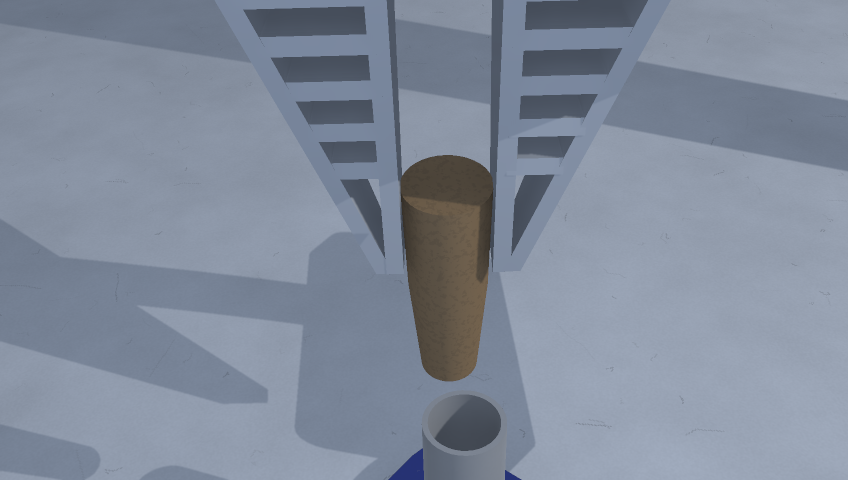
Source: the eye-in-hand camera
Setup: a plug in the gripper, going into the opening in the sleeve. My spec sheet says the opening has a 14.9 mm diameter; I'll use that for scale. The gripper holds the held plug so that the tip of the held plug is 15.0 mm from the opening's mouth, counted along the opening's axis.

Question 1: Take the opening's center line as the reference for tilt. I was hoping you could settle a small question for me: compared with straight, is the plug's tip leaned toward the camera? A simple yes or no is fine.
No
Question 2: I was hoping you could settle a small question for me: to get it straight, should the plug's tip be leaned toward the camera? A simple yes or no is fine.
Yes
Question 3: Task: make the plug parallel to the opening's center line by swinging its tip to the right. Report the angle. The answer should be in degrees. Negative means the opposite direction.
+0.1
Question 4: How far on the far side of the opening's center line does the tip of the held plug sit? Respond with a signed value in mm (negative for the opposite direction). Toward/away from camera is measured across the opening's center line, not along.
+3
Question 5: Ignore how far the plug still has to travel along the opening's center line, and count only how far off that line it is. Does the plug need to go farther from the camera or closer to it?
Closer to the camera, by 3 mm.
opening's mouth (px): (464, 421)
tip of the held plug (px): (449, 359)
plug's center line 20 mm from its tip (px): (448, 289)
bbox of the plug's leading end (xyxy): [421, 337, 476, 381]
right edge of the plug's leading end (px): (476, 359)
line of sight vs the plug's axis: 38.2°
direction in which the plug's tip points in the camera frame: [0.03, 0.72, 0.69]
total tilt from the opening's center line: 7.2°
